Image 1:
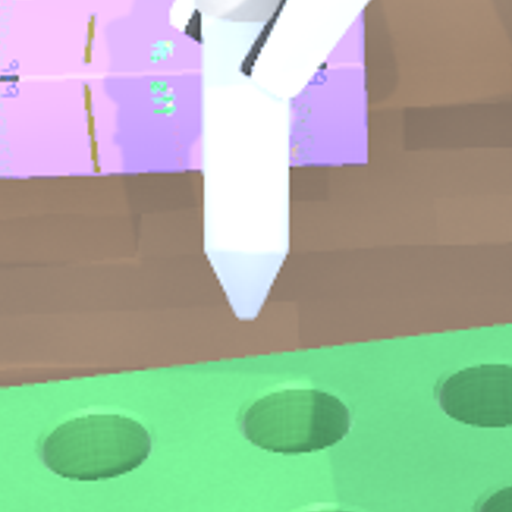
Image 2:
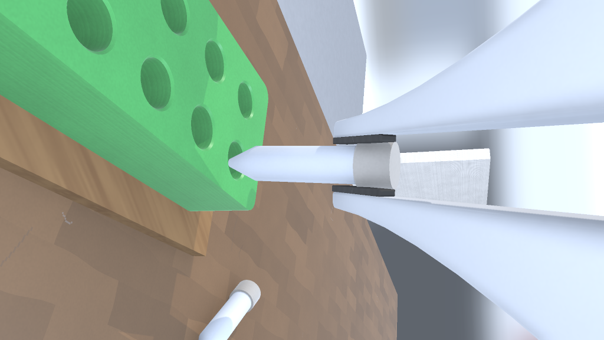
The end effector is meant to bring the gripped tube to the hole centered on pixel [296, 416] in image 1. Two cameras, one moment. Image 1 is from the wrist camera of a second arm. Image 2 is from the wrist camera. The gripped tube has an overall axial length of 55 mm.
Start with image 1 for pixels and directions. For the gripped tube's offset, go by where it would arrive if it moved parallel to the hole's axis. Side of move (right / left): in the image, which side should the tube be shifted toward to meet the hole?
Right

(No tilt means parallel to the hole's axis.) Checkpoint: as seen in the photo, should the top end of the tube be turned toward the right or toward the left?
left

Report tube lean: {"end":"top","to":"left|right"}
{"end":"top","to":"right"}

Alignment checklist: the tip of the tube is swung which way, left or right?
left

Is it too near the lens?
No

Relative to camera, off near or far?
Far

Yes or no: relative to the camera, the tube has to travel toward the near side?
Yes

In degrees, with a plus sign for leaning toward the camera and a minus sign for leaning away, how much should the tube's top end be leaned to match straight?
+6.3°

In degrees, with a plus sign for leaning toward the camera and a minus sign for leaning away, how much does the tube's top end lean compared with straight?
-6.3°

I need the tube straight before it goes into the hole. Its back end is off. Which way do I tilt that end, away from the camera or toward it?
Toward the camera.
